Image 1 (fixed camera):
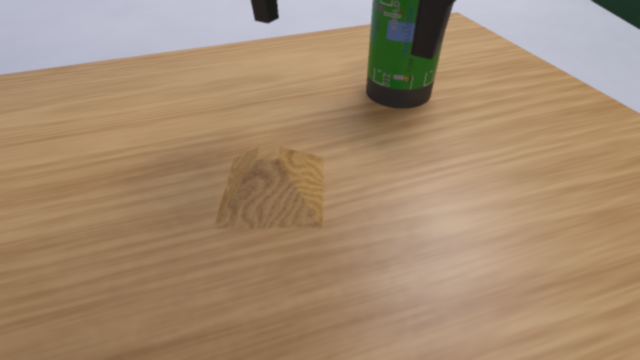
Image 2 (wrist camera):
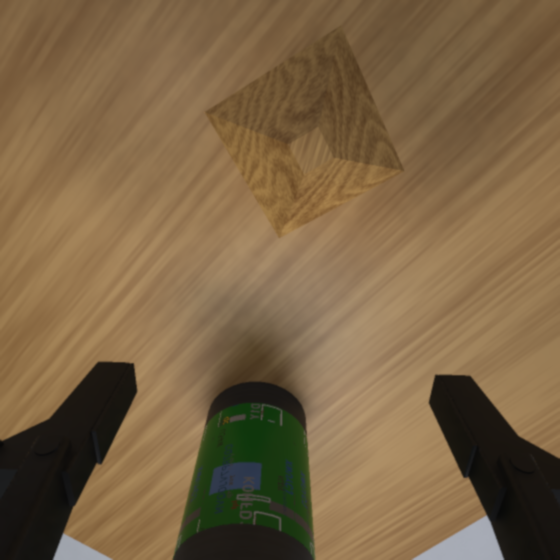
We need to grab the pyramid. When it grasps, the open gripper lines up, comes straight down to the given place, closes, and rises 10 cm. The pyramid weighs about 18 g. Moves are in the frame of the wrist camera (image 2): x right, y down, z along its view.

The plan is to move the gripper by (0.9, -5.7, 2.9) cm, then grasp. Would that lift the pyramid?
No.

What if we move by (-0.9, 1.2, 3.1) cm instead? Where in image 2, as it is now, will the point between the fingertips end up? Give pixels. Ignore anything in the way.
(256, 394)

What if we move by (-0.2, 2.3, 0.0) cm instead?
(275, 464)

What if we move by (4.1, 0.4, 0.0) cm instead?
(431, 396)

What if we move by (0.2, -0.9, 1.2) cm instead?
(291, 343)

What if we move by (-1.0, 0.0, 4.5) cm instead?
(257, 354)

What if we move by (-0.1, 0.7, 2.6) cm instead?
(281, 386)

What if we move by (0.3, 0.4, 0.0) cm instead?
(293, 397)
